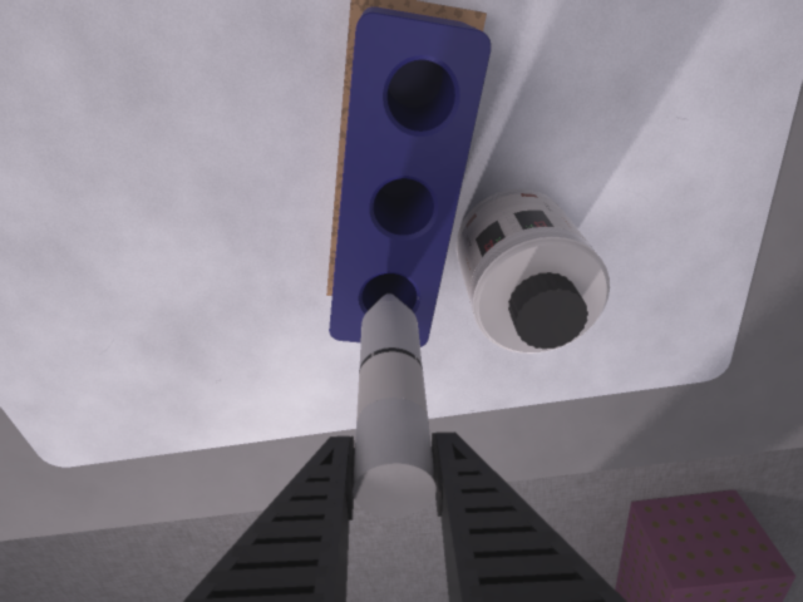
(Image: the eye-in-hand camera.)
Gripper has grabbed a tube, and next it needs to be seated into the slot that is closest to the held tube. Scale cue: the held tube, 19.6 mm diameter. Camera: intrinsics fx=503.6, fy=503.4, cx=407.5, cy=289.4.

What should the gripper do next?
It's lined up and straight, so slide it straight in.
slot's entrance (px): (389, 299)
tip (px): (389, 299)
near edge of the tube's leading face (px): (388, 293)
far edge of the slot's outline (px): (390, 321)
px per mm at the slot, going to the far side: 2.2
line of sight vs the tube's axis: 32 degrees
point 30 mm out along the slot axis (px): (391, 347)
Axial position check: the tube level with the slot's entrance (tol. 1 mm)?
yes
